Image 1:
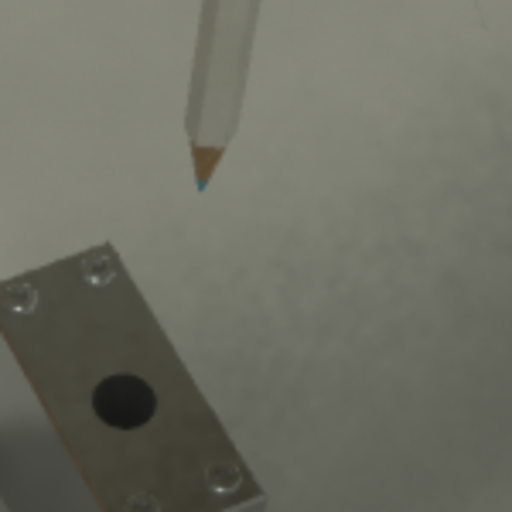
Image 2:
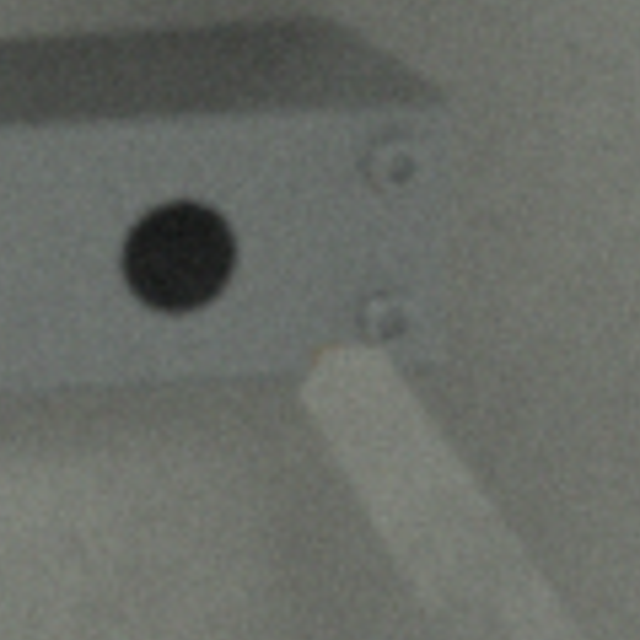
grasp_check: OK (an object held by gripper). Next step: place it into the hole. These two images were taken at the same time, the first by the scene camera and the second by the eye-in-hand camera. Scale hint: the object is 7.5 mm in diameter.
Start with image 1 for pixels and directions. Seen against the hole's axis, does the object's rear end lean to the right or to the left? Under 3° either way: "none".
none

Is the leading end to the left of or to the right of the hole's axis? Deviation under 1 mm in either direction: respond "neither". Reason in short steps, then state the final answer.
Leading end at x=200, y=190, hole at x=124, y=401
Gap along the axis ≈ 55.4 mm
Pushed straight in, it lands at x=156, y=390
Its miss has a component of 29.1 px to the right
Scale that way ≈ 6.13 px/mm
Offset = 29.1 / 6.13 = 4.7 mm
Answer: right

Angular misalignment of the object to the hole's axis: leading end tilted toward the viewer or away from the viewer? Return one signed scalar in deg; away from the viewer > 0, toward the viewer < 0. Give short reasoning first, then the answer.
If it were straight, the object would be seen about 37° from end-on
It's seen about 41° from end-on
Its rear end leans 41 - 37 = 4° away from the viewer, so its leading end points toward the viewer
Answer: -4

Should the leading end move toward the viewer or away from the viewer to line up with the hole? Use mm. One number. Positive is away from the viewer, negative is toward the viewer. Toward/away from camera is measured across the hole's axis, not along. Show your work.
Image 1: leading end at x=200, y=190, hole at x=124, y=401
Image 2: leading end at x=321, y=346, hole at x=178, y=257
Let g be the gap along the axis, d the offset away from image 1's camera, and s the offset to the right in image 1
s ≈ 4.7 mm
In image 1 it looks 31.9 mm out along the axis: 0.53 g + 0.85 d - 0.01 s = 31.9
In image 2 it looks 12.2 mm out along the axis: 0.29 g - 0.93 d - 0.22 s = 12.2
Solving: g = 55.4 mm, d = 3.0 mm
Answer: -3.0
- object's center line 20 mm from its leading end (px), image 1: x=216, y=95
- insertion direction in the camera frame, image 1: [-0.02, 0.54, 0.84]
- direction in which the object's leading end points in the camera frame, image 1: [0.00, 0.59, 0.81]
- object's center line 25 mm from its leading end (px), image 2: x=380, y=437
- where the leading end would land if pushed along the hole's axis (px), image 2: x=182, y=195
